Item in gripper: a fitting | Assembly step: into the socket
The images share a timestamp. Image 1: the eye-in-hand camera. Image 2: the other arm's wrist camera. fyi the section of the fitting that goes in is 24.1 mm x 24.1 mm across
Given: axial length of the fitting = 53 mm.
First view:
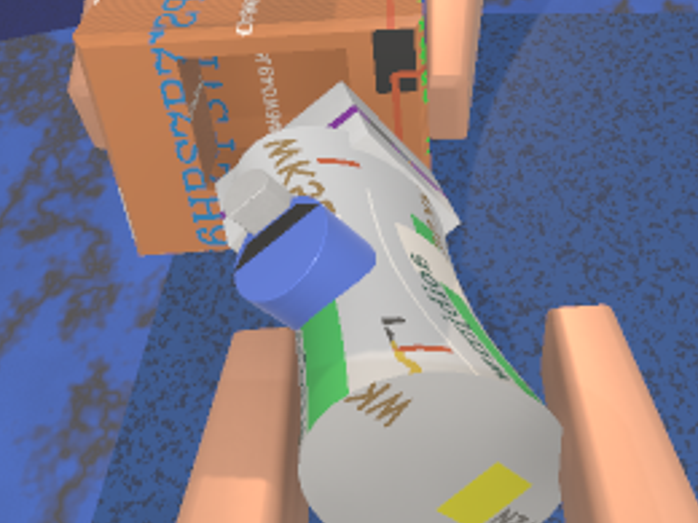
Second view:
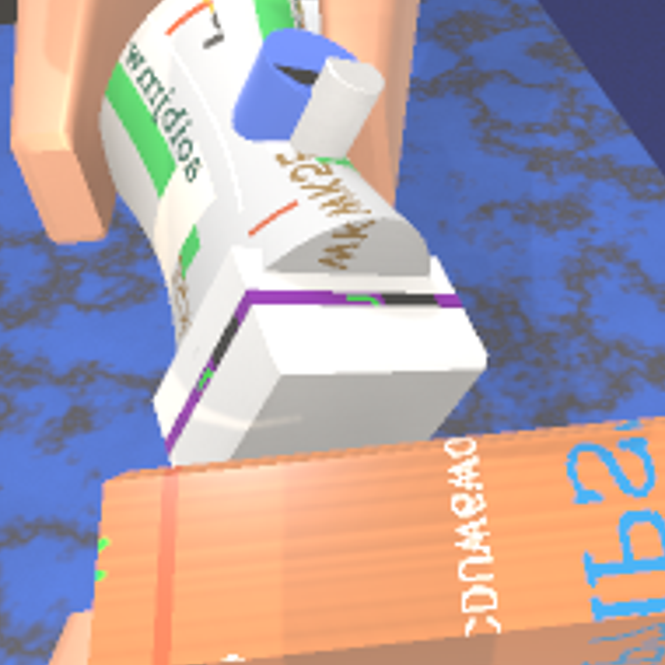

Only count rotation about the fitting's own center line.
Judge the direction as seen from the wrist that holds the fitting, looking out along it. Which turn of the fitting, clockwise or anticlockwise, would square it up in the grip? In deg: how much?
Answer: Clockwise, 32 deg
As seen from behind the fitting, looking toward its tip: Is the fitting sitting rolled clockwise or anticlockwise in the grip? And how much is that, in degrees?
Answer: Anticlockwise, 32 deg
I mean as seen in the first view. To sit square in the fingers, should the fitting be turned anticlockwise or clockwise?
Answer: Clockwise
